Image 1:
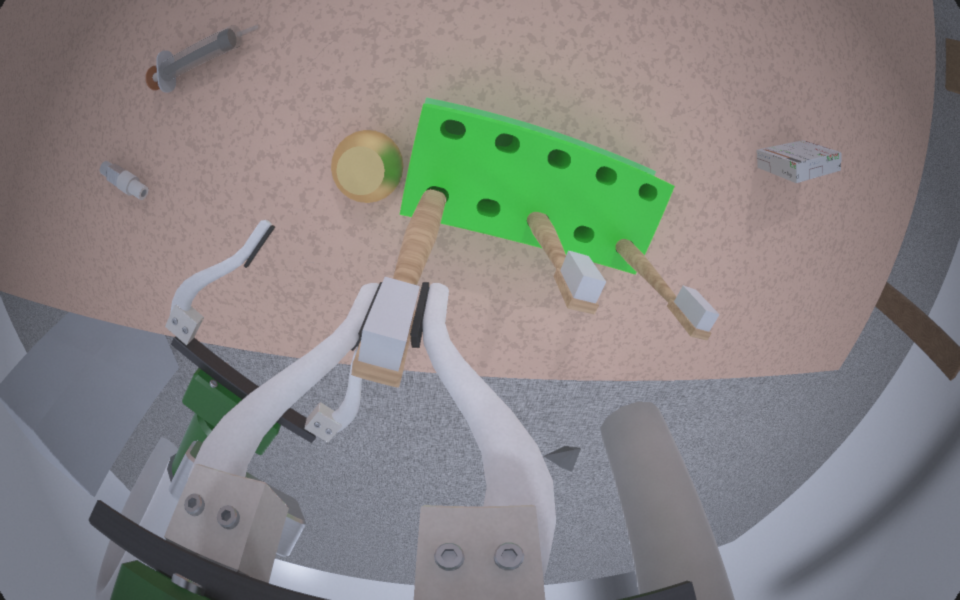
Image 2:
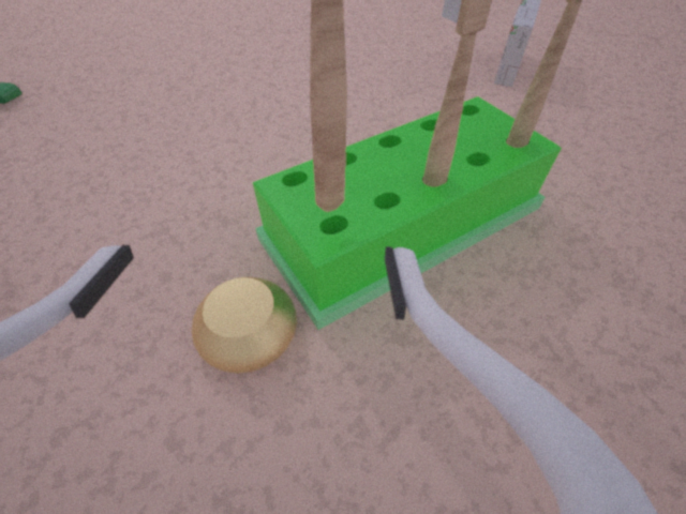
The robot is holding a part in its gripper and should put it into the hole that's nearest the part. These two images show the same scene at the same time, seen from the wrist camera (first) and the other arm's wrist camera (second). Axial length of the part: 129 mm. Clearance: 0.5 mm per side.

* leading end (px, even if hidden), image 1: [434, 197]
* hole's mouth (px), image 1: [436, 195]
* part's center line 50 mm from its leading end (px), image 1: [421, 233]
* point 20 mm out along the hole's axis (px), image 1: [433, 205]
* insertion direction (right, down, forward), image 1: [-0.02, -0.52, 0.85]
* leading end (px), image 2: [330, 206]
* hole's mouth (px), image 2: [333, 224]
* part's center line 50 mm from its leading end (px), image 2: [328, 98]
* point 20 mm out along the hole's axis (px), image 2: [332, 191]
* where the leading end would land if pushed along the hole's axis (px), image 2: [330, 222]
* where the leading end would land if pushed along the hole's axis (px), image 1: [436, 192]

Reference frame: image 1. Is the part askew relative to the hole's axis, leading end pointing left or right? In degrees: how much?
right, 1°

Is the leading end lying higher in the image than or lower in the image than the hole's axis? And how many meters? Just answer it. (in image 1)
higher, 0.0018 m

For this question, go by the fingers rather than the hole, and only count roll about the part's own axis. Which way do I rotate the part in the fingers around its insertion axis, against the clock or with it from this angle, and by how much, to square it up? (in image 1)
Against the clock, 18°

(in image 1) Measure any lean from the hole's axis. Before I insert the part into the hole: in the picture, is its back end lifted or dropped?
Dropped

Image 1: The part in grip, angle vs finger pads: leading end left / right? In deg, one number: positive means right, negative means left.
0
